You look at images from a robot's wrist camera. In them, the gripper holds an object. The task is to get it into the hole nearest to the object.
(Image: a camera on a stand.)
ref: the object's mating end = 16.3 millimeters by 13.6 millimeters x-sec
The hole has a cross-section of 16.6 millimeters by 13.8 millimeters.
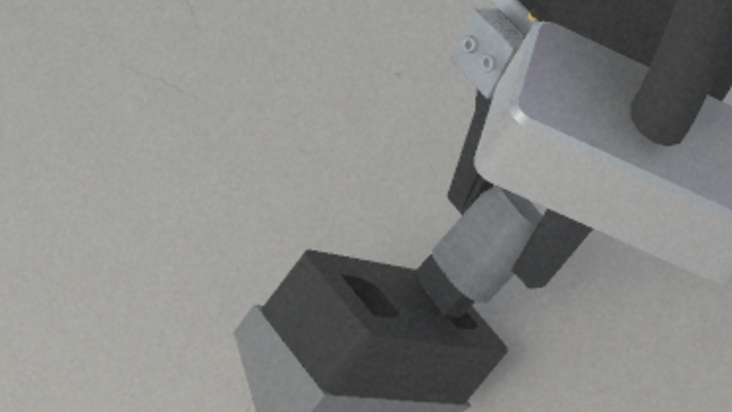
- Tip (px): (441, 297)
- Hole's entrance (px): (453, 310)
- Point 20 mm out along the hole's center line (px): (495, 257)
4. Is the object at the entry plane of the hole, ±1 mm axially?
Yes
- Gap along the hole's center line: 0.7 mm
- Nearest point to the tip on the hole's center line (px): (454, 308)
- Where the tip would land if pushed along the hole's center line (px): (439, 298)
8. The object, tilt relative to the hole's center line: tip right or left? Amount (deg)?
3° left
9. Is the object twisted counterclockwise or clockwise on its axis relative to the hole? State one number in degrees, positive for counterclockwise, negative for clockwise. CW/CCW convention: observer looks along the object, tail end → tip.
1
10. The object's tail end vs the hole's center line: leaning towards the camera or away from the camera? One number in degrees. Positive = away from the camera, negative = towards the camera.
-2
